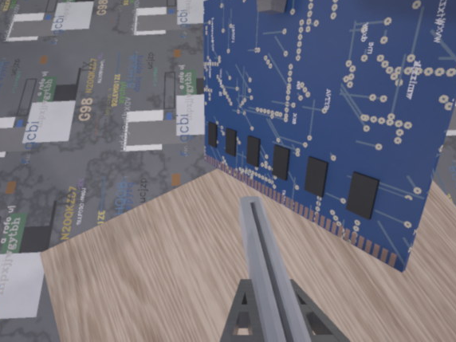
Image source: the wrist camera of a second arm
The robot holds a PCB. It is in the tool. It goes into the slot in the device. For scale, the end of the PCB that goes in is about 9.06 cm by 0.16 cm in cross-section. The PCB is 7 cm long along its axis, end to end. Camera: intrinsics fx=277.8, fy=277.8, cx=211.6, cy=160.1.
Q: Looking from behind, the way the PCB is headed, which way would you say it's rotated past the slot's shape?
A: Counterclockwise.
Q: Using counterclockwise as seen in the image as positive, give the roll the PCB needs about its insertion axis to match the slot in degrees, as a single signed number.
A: -33
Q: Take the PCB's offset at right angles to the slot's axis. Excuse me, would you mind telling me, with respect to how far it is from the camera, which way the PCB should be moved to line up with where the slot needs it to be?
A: Nearer the camera
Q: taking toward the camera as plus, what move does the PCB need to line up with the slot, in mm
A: +4 mm
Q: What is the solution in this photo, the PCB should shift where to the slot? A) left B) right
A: B
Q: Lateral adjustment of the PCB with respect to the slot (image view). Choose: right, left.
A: Right
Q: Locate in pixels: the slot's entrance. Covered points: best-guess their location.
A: [267, 258]
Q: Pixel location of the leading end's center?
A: [270, 197]
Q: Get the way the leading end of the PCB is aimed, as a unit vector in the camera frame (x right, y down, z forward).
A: [0.00, 0.94, 0.35]
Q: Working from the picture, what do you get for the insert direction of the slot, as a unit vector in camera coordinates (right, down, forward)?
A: [0.00, 0.94, 0.35]
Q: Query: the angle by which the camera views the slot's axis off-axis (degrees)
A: 51
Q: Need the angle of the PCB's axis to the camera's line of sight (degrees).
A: 63
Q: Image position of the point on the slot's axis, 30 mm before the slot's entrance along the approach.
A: [273, 187]
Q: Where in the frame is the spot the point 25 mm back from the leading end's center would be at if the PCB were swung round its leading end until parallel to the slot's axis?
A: [275, 130]
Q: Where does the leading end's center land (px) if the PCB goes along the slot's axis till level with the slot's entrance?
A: [265, 251]
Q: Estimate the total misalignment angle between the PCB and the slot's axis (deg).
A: 0
